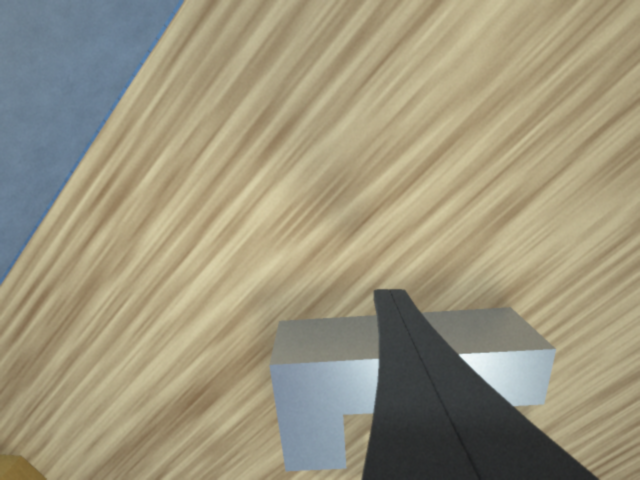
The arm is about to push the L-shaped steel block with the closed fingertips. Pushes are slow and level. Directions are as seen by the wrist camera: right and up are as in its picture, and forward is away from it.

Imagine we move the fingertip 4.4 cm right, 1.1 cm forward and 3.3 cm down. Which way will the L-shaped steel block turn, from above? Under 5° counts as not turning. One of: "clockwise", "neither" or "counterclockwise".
clockwise

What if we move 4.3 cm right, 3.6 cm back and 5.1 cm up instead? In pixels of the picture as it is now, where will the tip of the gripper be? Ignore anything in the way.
[578, 124]

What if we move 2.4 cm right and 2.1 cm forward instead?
[432, 284]
